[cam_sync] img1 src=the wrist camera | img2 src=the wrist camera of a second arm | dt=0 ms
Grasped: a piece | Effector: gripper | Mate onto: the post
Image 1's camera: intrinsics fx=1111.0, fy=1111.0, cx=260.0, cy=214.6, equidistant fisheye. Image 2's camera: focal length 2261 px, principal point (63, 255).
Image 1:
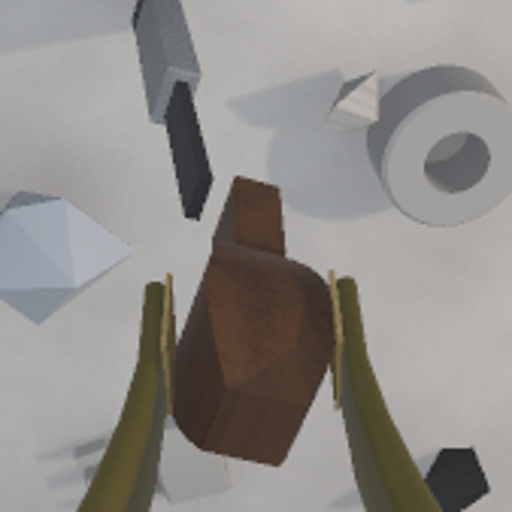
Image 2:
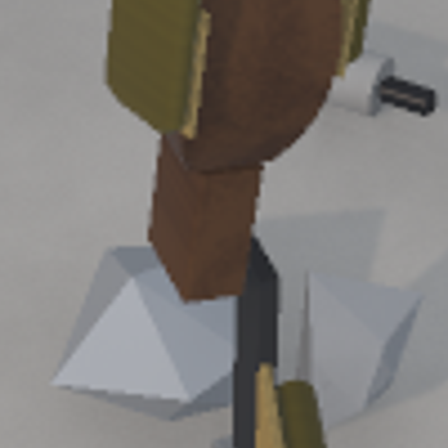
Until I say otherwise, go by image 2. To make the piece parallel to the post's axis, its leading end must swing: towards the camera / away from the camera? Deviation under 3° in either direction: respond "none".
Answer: Away

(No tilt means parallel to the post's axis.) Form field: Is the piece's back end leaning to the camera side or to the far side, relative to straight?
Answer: The back end leans 5° to the far side.

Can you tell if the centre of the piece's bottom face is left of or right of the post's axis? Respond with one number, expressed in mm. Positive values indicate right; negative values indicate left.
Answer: -7.9

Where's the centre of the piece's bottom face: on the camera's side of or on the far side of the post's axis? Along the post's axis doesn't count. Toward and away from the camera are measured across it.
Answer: Camera's side

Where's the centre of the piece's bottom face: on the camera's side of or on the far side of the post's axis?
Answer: Camera's side

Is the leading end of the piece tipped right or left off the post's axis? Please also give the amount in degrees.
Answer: 6° left

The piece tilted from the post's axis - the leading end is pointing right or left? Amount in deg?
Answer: 6° left

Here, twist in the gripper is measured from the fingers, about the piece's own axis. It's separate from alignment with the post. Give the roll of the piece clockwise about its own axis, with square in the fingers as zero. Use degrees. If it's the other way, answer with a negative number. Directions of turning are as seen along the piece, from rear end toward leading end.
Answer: 19
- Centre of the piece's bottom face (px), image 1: (245, 213)
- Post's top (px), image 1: (198, 198)
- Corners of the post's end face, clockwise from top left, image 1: (198, 176), (213, 179), (199, 220), (184, 218)
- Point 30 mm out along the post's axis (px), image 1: (223, 305)
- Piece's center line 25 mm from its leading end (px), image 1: (248, 301)
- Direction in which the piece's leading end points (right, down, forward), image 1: [-0.03, -0.52, 0.85]
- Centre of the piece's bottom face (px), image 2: (194, 266)
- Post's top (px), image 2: (258, 258)
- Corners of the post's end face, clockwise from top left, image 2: (236, 240), (255, 235), (280, 277), (260, 282)
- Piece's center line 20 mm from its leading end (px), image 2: (213, 135)
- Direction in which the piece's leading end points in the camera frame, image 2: [-0.08, 0.78, 0.62]
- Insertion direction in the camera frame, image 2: [0.04, 0.73, 0.68]
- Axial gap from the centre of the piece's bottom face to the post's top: 0.8 mm
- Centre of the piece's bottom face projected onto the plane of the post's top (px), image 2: (194, 271)
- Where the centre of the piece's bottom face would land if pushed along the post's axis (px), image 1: (244, 211)

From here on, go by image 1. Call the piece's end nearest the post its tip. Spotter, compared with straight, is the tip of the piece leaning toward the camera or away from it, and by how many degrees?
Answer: Away from the camera, 2°
